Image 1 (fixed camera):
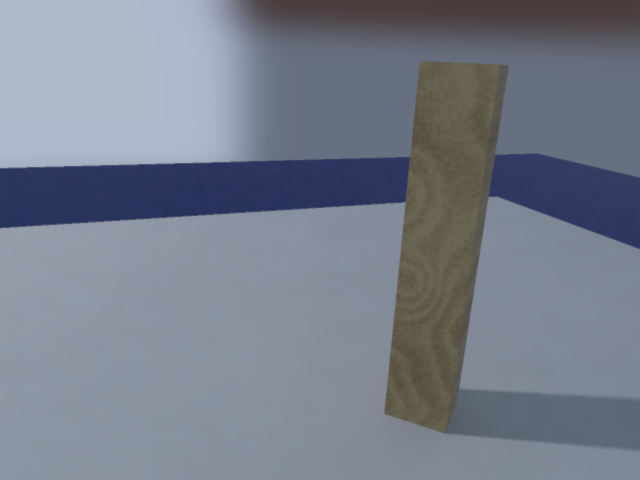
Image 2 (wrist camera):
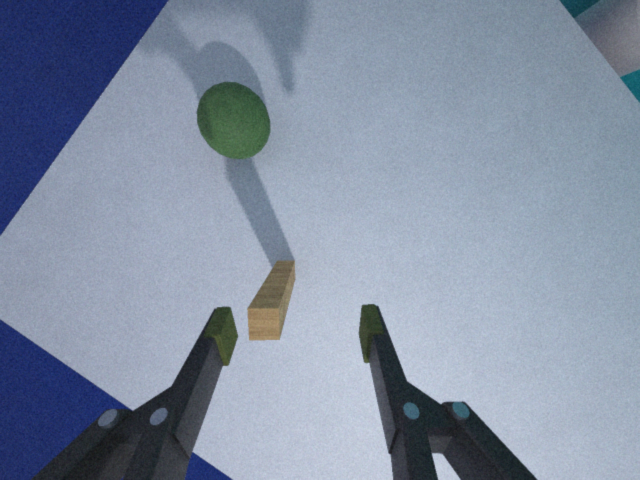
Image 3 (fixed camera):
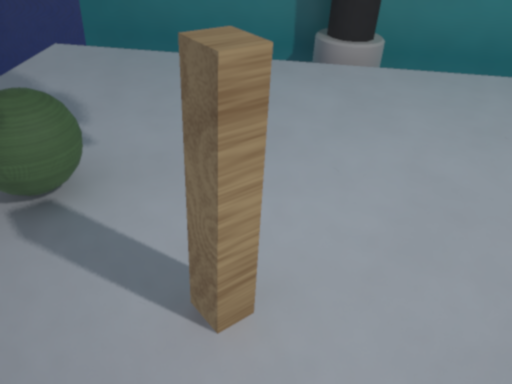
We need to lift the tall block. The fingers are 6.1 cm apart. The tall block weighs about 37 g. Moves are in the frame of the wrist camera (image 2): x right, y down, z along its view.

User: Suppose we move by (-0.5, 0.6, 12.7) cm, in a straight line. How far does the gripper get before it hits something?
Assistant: About 4.0 cm

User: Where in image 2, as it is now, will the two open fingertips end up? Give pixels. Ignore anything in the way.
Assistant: (274, 285) and (334, 284)

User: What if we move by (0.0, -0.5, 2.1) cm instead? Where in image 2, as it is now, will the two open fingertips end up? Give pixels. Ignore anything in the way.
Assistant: (247, 301) and (353, 299)

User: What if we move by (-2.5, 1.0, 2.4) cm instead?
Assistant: (207, 325) and (311, 323)

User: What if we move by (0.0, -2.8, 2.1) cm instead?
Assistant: (247, 260) and (353, 258)

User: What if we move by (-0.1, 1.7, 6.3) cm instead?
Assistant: (263, 315) and (344, 314)

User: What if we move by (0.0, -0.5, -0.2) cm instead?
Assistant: (233, 312) and (360, 310)

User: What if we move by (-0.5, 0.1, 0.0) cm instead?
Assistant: (223, 324) and (348, 322)

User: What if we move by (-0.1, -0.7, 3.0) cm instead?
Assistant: (251, 294) and (350, 293)
